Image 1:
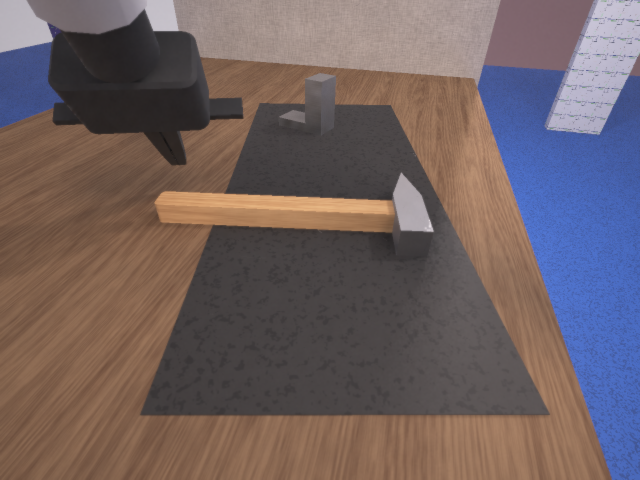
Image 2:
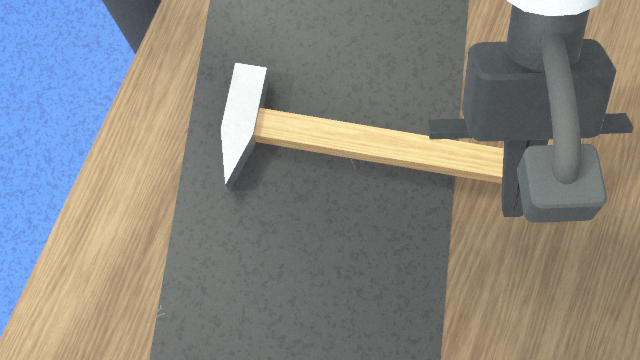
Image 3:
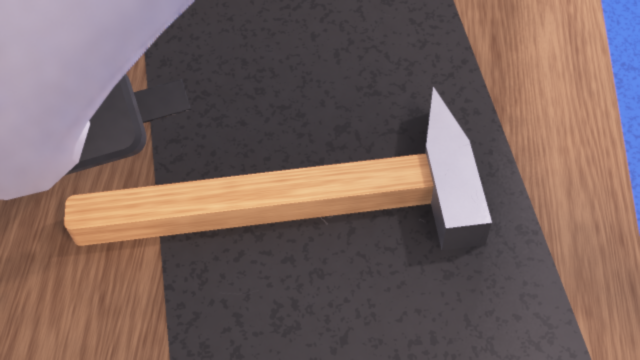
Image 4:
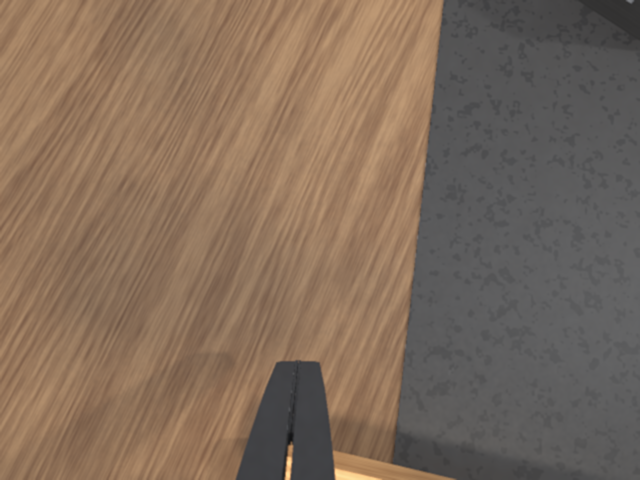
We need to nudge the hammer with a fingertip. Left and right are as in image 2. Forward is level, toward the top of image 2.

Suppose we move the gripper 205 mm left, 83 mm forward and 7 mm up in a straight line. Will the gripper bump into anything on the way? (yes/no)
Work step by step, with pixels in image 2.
Path of the gripper's tip: (512, 215) to (236, 107)
Height above the table: 32 mm to 39 mm
Nothing is in the way.
Answer: no
